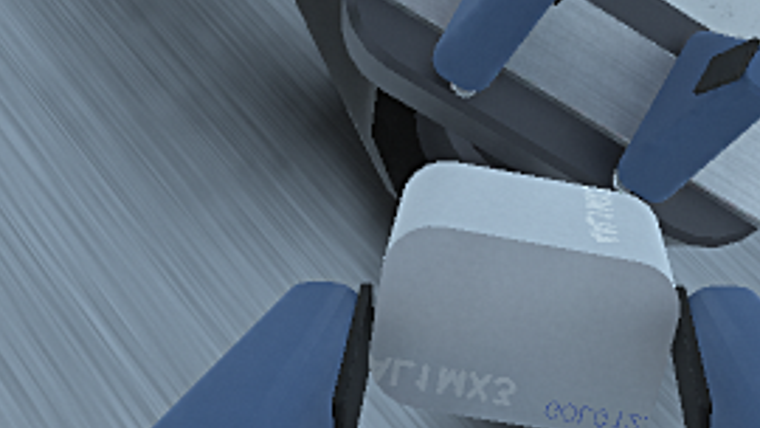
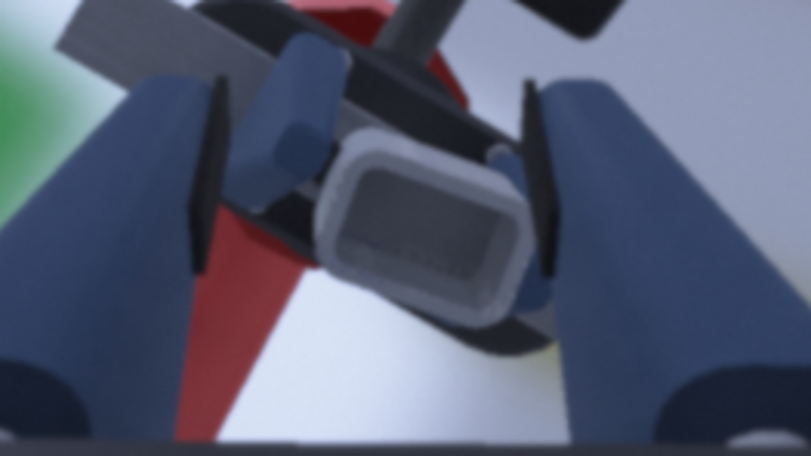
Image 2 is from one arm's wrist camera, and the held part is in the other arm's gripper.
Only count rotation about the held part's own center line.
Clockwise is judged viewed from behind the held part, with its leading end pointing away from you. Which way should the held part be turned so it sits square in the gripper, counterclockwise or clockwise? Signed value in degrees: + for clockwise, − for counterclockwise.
-10
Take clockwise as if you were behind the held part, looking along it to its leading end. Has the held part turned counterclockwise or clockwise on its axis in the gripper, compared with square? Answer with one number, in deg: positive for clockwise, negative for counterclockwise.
10
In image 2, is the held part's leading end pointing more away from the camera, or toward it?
toward
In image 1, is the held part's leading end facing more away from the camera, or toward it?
away
